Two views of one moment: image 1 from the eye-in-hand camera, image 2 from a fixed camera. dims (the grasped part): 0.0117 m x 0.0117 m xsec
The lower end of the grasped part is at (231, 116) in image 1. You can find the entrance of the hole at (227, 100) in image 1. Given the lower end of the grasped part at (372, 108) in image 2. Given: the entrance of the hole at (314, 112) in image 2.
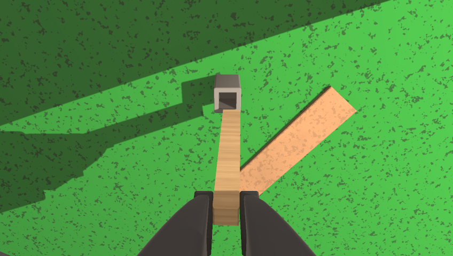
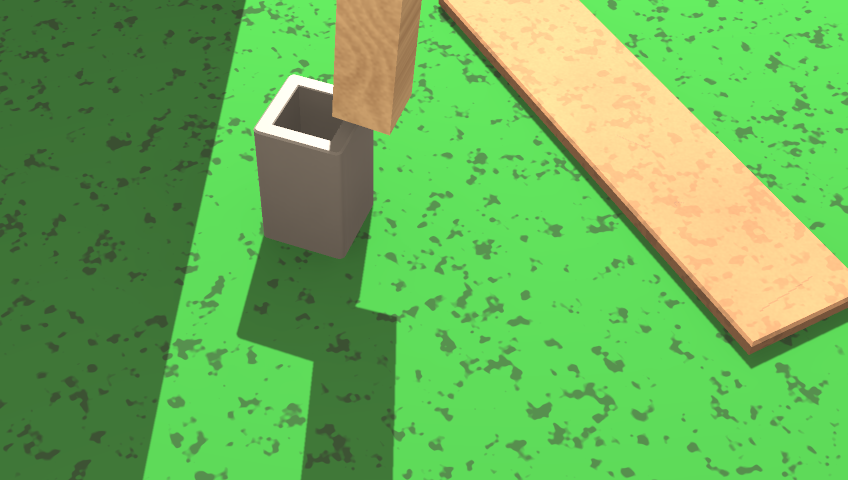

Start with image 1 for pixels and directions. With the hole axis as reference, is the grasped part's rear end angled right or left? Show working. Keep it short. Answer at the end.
Tip at (231, 116)
50 mm back along its center line: (229, 160)
If it were straight, that would be at (233, 155)
The difference has a component of 4.0 px left
At about 1.84 px/mm, that's 4.0 / 1.84 = 2.2 mm
Its rear end leans asin(2.2 / 50) = 3° that way, so its tip points right
=> left

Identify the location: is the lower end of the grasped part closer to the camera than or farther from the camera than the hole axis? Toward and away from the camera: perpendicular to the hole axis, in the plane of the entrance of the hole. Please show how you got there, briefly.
Image 1: tip at (231, 116), hole at (227, 100)
Image 2: tip at (372, 108), hole at (314, 112)
Let g be the gap along the axis, d the offset away from image 1's camera, and s the offset to the right in image 1
s ≈ 2.7 mm
In image 1 it looks 10.8 mm out along the axis: 0.37 g + 0.93 d - 0.02 s = 10.8
In image 2 it looks 0.3 mm out along the axis: 0.74 g - 0.27 d + 0.62 s = 0.3
Solving: g = 2.1 mm, d = 10.8 mm
=> farther

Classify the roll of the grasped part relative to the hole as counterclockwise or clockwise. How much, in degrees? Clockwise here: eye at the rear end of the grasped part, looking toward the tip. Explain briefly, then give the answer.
Across its tip, its midline runs from (224, 116) to (239, 116)
Matched to the hole, that would run from (224, 116) to (239, 116)
So it's rolled about 0°
=> 0°

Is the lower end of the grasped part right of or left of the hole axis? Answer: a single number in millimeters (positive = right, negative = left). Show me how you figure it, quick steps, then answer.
Tip at (231, 116), hole at (227, 100)
Gap along the axis ≈ 2.1 mm
Pushed straight in, it lands at (231, 115)
Its miss has a component of 4.0 px right
Scale that way ≈ 1.48 px/mm
Offset = 4.0 / 1.48 = 2.7 mm
=> 2.7

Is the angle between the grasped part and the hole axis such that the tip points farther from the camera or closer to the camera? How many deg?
4° closer

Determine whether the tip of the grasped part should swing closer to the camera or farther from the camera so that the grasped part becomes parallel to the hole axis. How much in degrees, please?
4° farther
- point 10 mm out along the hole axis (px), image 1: (227, 106)
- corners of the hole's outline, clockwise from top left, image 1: (218, 92), (236, 92), (236, 109), (218, 109)
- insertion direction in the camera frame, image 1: [0.00, -0.45, 0.89]
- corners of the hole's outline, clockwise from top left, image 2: (298, 85), (354, 100), (331, 140), (273, 124)
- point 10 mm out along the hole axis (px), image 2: (312, 72)
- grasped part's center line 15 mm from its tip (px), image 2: (376, 50)
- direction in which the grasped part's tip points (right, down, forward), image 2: [-0.08, 0.61, 0.79]
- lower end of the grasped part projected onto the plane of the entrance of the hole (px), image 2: (372, 116)
